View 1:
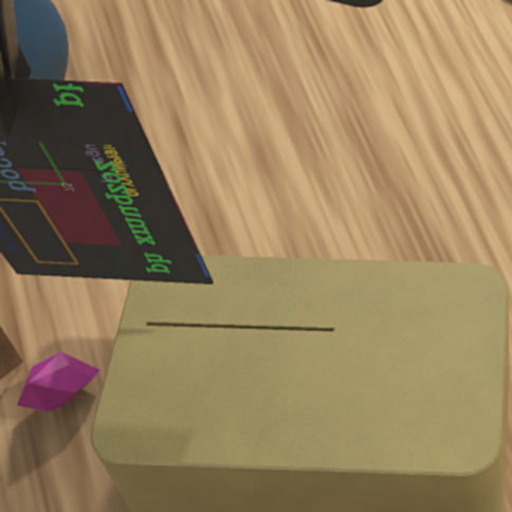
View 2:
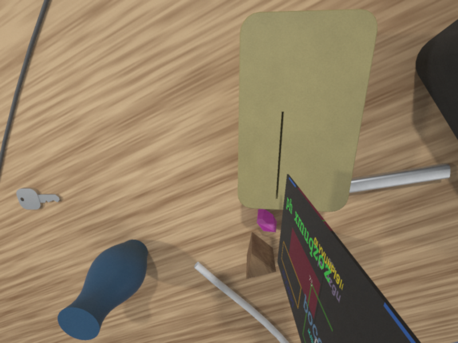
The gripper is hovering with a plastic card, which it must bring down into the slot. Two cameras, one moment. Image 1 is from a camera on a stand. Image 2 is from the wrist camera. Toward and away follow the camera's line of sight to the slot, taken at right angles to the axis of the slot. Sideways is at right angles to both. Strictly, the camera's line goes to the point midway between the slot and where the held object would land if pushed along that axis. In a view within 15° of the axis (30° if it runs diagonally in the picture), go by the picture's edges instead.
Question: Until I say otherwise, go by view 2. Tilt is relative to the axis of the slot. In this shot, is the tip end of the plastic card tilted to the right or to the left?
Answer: It's tilted to the left.

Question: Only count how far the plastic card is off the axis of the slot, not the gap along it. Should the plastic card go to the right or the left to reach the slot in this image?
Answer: The right

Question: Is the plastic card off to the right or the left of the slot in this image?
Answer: The left

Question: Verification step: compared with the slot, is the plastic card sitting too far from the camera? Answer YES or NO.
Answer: YES

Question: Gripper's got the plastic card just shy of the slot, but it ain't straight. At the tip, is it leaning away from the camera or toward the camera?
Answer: Toward

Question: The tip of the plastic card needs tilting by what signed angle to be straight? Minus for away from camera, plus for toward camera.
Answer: -2°

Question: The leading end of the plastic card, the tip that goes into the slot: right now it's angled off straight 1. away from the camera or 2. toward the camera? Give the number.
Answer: 2
